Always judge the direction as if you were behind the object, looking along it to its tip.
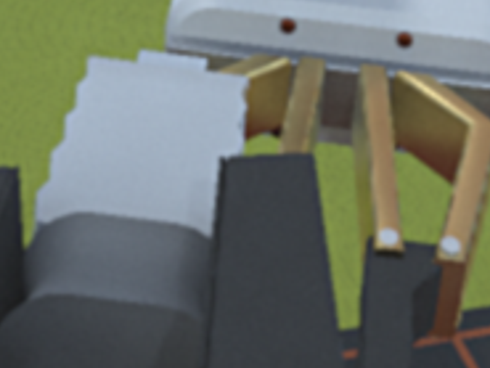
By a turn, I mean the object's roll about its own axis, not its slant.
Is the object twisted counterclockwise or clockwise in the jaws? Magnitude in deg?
10° clockwise
